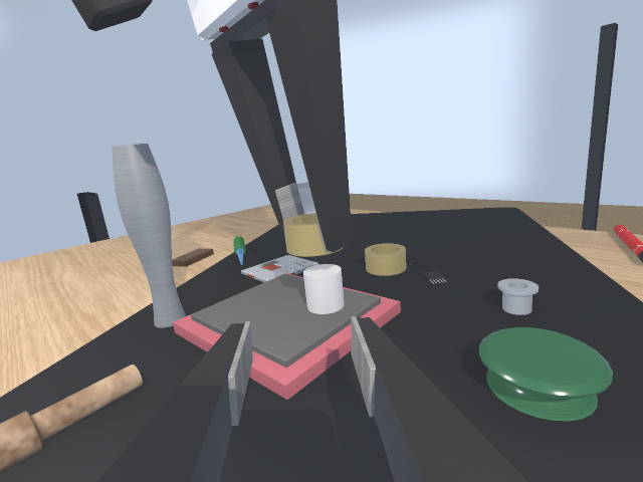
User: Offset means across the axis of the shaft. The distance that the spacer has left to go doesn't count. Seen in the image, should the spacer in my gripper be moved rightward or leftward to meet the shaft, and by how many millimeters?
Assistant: Rightward, 2.5 mm

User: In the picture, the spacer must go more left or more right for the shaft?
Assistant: More right

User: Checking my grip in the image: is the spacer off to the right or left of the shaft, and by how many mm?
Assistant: Left, 2.5 mm
